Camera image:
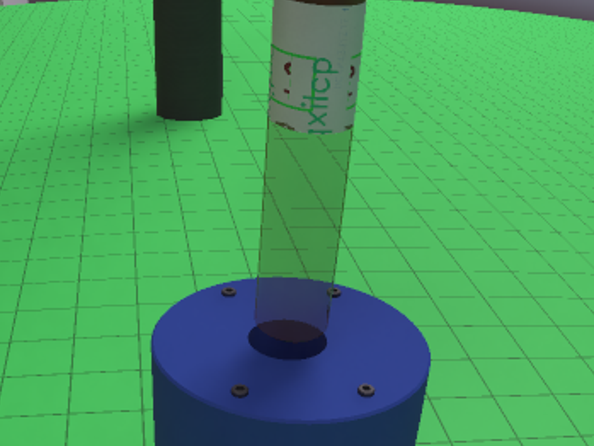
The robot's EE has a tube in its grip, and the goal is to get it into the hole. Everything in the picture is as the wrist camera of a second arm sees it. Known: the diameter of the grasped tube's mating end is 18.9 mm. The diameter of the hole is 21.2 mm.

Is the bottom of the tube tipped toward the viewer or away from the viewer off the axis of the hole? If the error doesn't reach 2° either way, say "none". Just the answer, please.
away
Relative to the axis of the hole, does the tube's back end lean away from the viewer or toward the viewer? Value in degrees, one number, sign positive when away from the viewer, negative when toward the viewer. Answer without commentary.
-7
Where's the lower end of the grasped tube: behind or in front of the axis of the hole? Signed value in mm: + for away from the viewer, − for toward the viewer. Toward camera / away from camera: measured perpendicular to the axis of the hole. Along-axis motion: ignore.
-4.8
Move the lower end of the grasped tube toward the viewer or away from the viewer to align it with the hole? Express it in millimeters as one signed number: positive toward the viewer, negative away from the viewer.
-4.8
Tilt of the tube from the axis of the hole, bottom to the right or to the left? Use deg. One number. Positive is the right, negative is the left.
-2
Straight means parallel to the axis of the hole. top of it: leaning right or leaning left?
right
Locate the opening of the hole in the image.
[287, 339]
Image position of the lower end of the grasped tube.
[290, 322]
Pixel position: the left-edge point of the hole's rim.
[247, 336]
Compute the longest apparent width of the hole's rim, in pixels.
80
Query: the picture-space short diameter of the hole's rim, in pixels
40
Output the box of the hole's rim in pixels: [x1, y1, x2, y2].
[247, 319, 327, 360]
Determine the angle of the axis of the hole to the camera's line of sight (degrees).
60
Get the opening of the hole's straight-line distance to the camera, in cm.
22.3 cm
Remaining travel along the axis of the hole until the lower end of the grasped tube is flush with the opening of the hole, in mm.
7.9 mm
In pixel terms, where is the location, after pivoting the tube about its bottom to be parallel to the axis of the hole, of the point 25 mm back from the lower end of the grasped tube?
[296, 232]
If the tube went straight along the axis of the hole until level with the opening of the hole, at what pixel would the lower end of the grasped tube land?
[289, 348]
